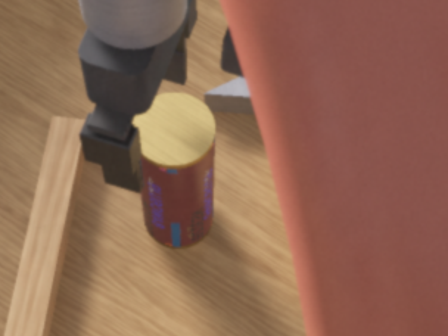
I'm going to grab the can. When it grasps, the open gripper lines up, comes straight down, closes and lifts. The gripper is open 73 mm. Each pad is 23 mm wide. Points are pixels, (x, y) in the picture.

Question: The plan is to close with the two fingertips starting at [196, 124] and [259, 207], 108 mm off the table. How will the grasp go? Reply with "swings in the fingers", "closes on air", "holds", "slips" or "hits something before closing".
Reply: hits something before closing
